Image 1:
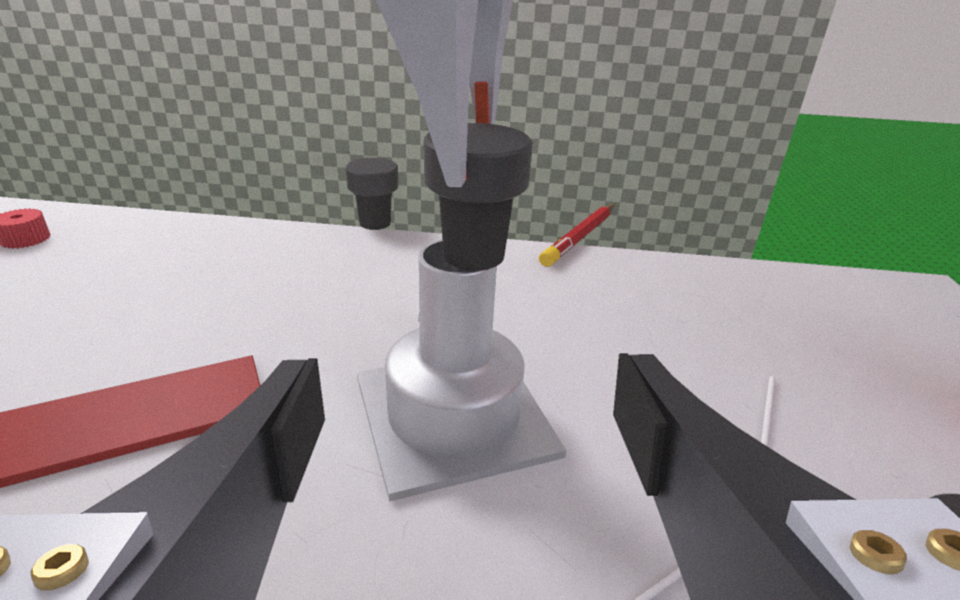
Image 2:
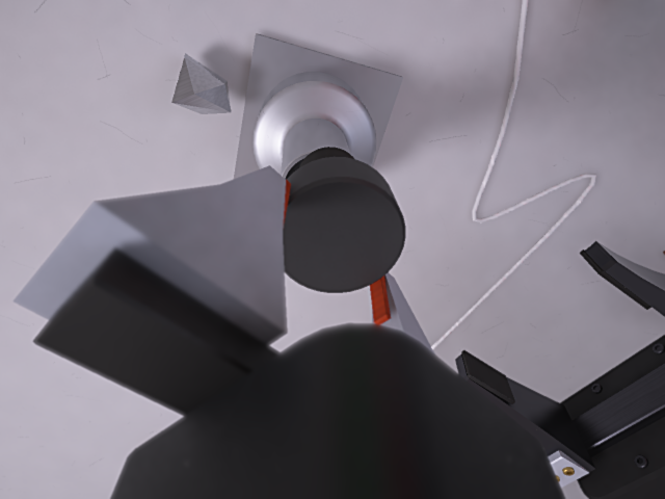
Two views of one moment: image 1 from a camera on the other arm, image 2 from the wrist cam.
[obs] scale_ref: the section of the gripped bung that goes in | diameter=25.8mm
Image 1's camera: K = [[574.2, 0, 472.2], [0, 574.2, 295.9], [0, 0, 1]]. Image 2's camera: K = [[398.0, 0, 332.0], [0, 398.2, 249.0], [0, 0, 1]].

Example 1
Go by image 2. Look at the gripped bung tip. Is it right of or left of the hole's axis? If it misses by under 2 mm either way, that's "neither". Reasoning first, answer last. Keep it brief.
Tip at (329, 177), hole at (319, 190)
Gap along the axis ≈ 0.2 mm
Pushed straight in, it lands at (329, 177)
Its miss has a component of 11.1 px right
Scale that way ≈ 2.77 px/mm
Offset = 11.1 / 2.77 = 4.0 mm
Answer: Right
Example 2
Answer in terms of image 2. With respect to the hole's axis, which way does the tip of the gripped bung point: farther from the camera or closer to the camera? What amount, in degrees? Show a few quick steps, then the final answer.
If it were straight, the gripped bung would be seen about 22° from end-on
It's seen about 23° from end-on
Its back end leans 23 - 22 = 1° farther from the camera, so its tip points closer to the camera
Answer: Closer, 1°
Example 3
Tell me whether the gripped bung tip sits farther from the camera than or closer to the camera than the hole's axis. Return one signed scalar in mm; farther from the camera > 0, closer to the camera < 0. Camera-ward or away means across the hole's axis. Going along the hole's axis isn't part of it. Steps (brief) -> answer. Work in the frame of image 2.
Image 2: tip at (329, 177), hole at (319, 190)
Image 1: tip at (474, 255), hole at (458, 255)
Let g be the gap along the axis, d the offset away from image 2's camera, and s the offset to the right in image 2
s ≈ 4.0 mm
In image 2 it looks -4.0 mm out along the axis: 0.4 g + 0.92 d - 0.03 s = -4.0
In image 1 it looks 0.0 mm out along the axis: 0.88 g - 0.3 d - 0.36 s = 0.0
Solving: g = 0.2 mm, d = -4.3 mm
Answer: -4.3
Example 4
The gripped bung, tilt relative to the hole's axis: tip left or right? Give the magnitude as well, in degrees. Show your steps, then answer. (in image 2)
Tip at (329, 177)
30 mm back along its center line: (335, 217)
If it were straight, that would be at (335, 216)
The difference has a component of 0.2 px left
At about 3.4 px/mm, that's 0.2 / 3.4 = 0.1 mm
Its back end leans asin(0.1 / 30) = 0° that way
Answer: 0°
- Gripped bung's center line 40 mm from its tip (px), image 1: (477, 149)
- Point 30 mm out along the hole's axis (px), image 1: (460, 177)
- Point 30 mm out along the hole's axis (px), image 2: (323, 230)
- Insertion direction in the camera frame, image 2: [-0.07, -0.53, 0.84]
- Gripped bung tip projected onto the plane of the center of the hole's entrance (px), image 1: (474, 256)
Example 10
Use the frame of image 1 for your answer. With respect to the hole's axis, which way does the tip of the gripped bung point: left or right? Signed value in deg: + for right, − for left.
0
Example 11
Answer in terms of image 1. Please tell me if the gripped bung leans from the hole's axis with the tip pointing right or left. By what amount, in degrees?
0°
